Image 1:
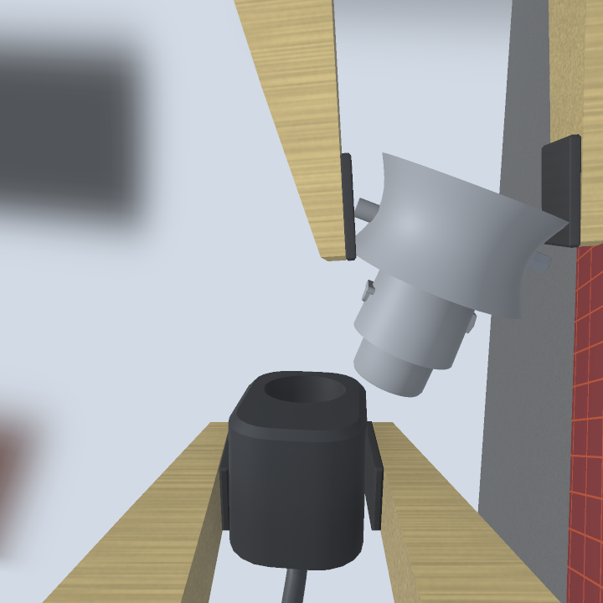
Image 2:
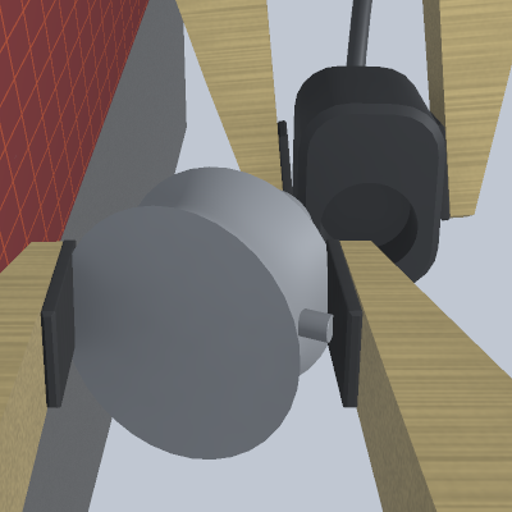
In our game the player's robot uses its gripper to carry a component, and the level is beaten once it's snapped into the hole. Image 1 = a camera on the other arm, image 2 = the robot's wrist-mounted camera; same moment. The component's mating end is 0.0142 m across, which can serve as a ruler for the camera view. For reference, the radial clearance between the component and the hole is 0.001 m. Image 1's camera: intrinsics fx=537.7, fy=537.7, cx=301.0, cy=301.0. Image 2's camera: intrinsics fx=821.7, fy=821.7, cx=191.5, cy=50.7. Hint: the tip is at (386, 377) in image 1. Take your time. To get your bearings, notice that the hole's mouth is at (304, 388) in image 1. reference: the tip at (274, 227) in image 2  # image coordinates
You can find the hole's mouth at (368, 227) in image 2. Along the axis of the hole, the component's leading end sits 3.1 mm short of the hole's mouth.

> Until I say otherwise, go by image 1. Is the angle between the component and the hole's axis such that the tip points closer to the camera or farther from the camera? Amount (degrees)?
5 degrees farther

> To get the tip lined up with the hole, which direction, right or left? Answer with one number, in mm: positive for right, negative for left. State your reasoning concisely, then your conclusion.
Tip at (386, 377), hole at (304, 388)
Gap along the axis ≈ 3.1 mm
Pushed straight in, it lands at (386, 393)
Its miss has a component of 81.5 px right
Scale that way ≈ 5.15 px/mm
Offset = 81.5 / 5.15 = 15.8 mm
So: -15.8

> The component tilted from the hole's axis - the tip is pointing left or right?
Left

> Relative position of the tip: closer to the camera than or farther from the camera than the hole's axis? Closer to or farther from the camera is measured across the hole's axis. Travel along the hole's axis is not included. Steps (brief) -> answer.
Image 1: tip at (386, 377), hole at (304, 388)
Image 2: tip at (274, 227), hole at (368, 227)
Let g be the gap along the axis, d the offset away from image 1's camera, and s the offset to the right in image 1
s ≈ 15.8 mm
In image 1 it looks 2.2 mm out along the axis: 0.95 g + 0.33 d - 0.03 s = 2.2
In image 2 it looks -3.1 mm out along the axis: 0.46 g + 0.86 d - 0.23 s = -3.1
Solving: g = 3.2 mm, d = -1.1 mm
So: Closer
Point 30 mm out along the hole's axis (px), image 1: (306, 235)
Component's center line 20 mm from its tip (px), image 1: (429, 283)
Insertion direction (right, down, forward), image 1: [-0.01, 0.99, 0.17]
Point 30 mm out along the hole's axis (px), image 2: (395, 331)
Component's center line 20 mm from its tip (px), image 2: (228, 275)
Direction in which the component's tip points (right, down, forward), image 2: [0.42, -0.16, 0.89]
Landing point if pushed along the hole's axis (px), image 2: (274, 219)

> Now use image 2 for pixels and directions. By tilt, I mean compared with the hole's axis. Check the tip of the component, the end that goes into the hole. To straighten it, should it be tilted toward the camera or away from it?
Toward the camera

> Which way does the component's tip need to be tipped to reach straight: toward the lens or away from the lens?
Toward the lens, by 8°.

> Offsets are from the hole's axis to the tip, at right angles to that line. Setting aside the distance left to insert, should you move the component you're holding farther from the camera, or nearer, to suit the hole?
Farther

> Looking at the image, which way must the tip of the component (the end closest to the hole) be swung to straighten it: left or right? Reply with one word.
left
